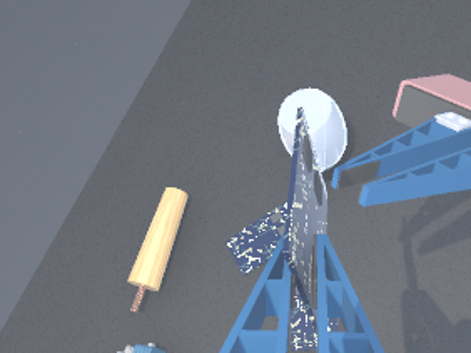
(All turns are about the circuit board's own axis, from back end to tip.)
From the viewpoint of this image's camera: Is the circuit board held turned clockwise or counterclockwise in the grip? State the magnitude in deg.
15.0° counterclockwise
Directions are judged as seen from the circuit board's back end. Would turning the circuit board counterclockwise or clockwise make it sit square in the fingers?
clockwise
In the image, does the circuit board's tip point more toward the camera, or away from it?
away
